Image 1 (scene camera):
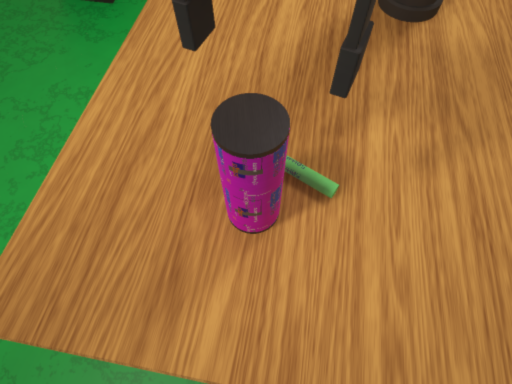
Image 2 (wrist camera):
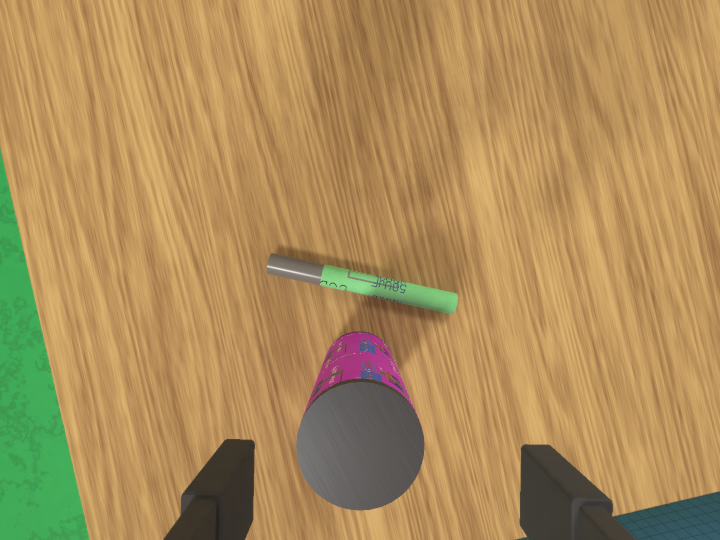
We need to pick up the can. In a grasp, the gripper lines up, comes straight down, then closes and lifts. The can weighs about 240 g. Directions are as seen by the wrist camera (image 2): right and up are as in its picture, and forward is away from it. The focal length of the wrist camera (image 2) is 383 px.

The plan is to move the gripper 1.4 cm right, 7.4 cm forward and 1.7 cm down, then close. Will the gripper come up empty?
Yes.

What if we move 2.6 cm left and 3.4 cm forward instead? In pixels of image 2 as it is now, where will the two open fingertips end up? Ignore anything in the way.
[211, 432] and [415, 435]

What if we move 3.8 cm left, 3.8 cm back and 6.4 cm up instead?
[7, 259] and [407, 267]

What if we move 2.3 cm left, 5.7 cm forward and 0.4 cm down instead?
[238, 417] and [414, 420]

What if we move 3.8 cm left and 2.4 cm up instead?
[123, 398] and [389, 403]

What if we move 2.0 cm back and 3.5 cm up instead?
[231, 380] and [554, 386]

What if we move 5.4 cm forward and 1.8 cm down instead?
[288, 454] and [468, 457]
